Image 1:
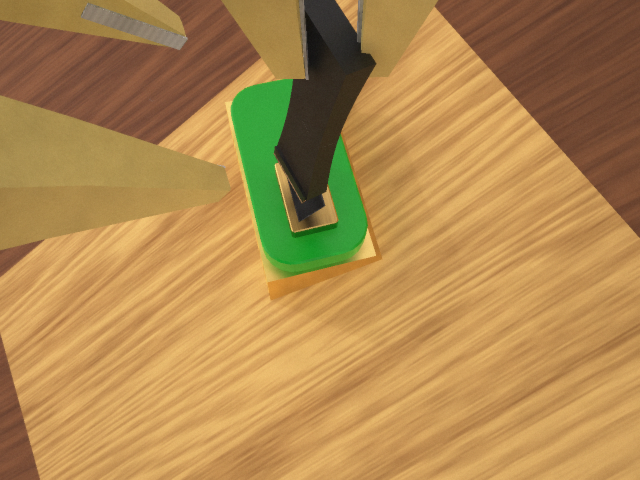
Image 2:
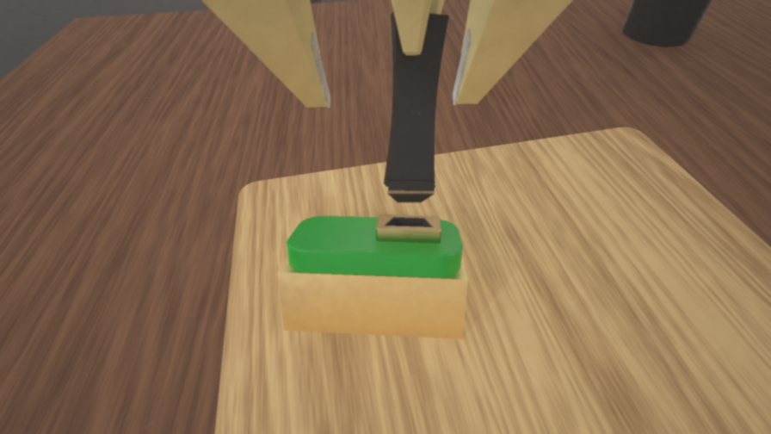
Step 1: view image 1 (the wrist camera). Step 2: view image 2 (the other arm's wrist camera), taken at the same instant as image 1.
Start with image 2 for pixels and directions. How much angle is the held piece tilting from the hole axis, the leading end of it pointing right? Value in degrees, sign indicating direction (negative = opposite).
-2
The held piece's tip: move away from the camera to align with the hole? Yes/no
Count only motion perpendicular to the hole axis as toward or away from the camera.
yes
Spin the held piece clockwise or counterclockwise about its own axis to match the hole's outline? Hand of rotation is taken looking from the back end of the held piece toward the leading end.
clockwise
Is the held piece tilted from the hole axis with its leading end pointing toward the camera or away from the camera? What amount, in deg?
7° toward
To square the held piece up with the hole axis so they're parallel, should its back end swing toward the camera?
yes
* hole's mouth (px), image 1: (305, 191)
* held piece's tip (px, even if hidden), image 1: (298, 178)
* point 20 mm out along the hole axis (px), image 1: (306, 167)
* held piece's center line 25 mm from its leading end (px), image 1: (307, 144)
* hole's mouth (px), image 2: (408, 221)
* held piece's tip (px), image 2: (408, 201)
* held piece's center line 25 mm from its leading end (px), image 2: (411, 145)
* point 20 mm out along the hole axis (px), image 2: (409, 180)
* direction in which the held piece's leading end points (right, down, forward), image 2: [-0.04, 0.96, 0.27]
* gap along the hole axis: 11.2 mm
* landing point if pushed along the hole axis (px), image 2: (407, 223)
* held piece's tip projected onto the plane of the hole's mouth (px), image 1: (299, 191)
